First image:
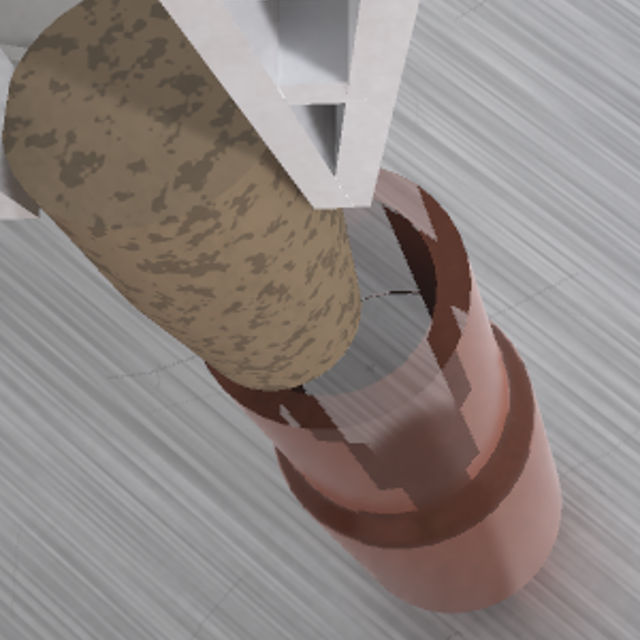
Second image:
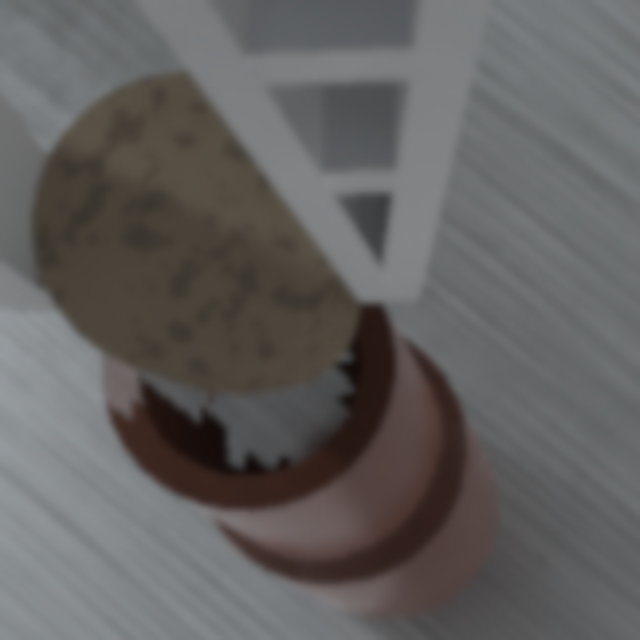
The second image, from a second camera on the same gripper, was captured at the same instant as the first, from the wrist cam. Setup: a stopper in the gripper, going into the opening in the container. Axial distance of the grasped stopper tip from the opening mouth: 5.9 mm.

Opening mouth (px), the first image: (330, 291)
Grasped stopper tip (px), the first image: (280, 313)
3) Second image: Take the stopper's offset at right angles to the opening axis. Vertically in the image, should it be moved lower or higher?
Lower
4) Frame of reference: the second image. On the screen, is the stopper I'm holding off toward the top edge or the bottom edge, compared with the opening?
top
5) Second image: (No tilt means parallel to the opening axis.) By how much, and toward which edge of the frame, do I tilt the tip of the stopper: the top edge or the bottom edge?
6° toward the bottom edge
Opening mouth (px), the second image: (249, 365)
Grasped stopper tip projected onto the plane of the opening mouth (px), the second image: (286, 321)
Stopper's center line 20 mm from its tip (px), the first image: (214, 210)
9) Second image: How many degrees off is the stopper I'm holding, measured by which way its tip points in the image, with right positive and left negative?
-3°
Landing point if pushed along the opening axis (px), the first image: (294, 333)
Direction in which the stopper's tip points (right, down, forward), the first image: [0.11, 0.40, 0.91]
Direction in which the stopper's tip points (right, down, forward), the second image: [-0.05, 0.06, 1.00]
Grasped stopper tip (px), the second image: (273, 305)
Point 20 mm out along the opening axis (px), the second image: (196, 311)
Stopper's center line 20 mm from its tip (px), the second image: (233, 267)
